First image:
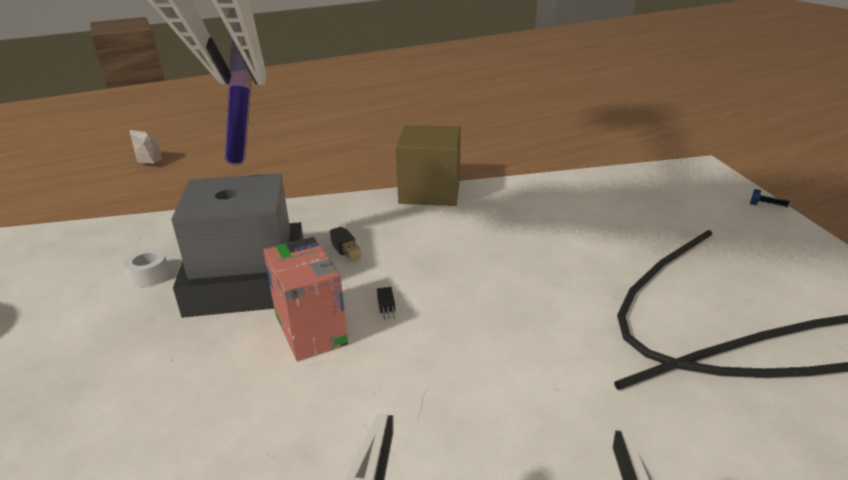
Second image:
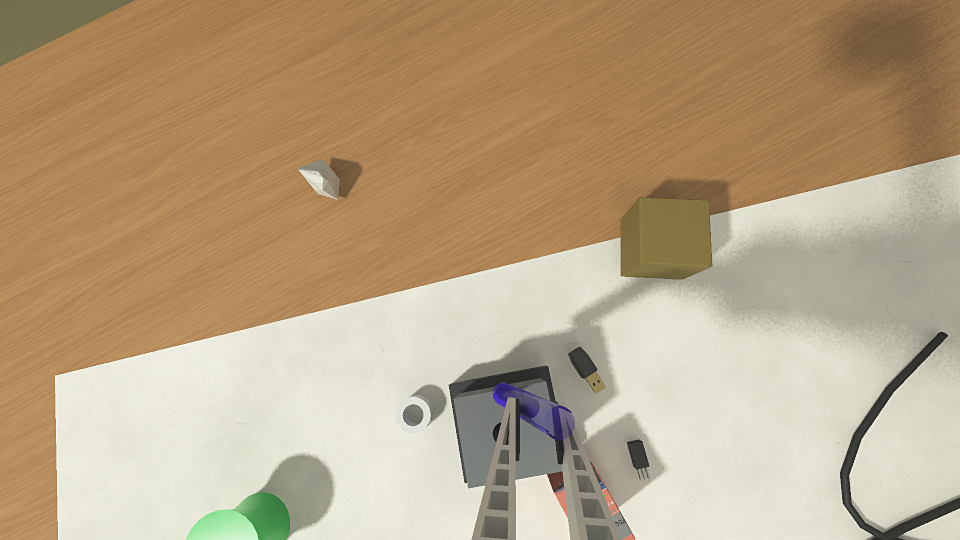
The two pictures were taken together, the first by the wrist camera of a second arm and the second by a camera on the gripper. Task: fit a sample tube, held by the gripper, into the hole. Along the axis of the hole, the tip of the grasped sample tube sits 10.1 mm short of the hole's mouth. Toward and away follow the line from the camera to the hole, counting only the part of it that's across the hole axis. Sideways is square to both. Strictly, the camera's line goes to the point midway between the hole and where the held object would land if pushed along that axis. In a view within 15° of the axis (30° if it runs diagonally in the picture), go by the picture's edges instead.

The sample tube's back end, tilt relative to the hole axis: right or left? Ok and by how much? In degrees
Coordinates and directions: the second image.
right, 15°

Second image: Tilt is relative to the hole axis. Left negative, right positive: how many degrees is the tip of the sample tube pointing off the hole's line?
-15°

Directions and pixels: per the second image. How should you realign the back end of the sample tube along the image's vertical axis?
Tilt it up

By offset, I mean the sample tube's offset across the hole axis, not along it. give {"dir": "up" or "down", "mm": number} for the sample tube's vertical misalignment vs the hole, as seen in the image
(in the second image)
{"dir": "up", "mm": 22}

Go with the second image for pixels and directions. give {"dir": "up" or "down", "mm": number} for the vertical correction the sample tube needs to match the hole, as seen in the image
{"dir": "down", "mm": 22}
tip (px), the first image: (234, 160)
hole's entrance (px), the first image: (226, 194)
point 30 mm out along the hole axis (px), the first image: (215, 142)
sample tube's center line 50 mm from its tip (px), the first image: (240, 76)
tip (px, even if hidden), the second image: (502, 393)
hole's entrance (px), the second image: (503, 433)
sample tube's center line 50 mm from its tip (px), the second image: (534, 409)
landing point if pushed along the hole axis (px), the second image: (502, 392)
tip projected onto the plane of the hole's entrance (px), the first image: (237, 177)
